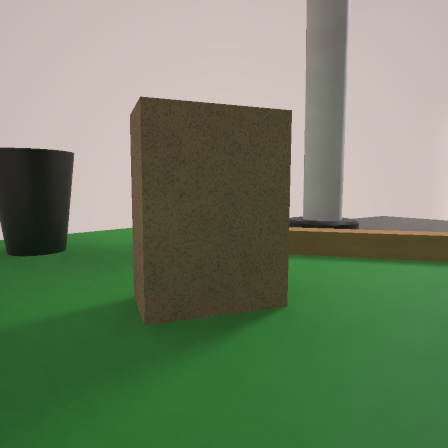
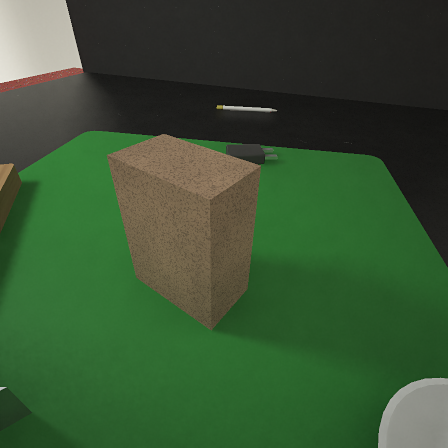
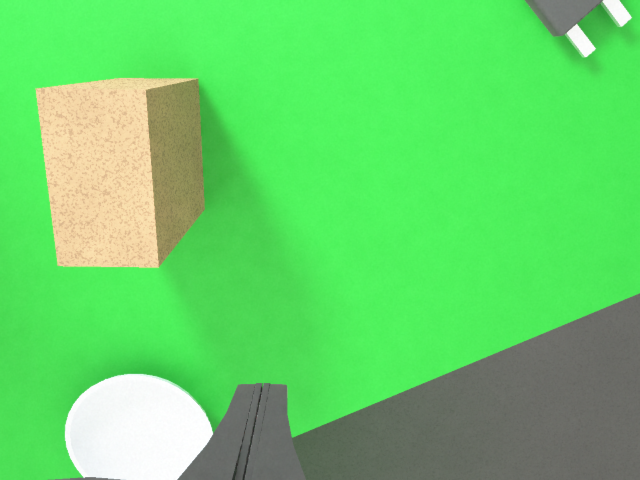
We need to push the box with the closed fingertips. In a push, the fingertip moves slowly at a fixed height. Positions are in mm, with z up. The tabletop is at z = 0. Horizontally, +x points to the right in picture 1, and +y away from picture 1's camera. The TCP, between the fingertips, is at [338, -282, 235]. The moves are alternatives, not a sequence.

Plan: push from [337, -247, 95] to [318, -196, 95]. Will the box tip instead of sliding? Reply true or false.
true

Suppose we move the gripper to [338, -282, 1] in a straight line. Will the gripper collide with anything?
Yes
